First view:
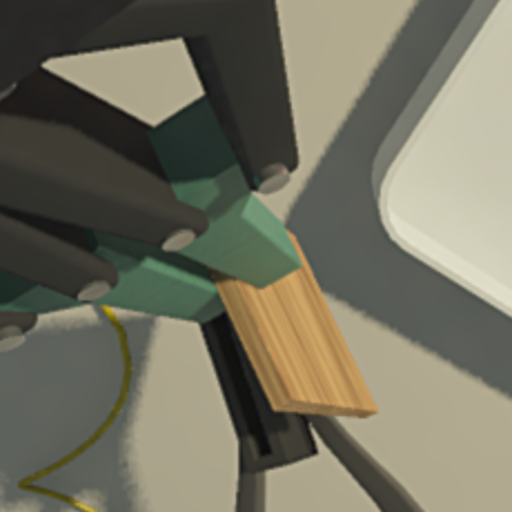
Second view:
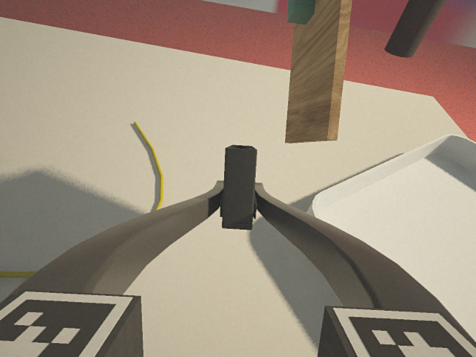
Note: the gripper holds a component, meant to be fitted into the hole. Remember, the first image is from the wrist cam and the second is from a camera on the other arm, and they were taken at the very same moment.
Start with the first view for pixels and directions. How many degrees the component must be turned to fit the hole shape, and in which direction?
7° clockwise

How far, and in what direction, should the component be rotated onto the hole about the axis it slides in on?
7 degrees clockwise

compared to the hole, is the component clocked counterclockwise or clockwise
counterclockwise

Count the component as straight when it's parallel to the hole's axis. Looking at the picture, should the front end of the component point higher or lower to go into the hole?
higher

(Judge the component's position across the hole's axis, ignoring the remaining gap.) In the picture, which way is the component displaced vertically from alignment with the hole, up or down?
Up

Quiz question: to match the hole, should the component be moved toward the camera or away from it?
Away from it

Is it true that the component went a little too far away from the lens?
No
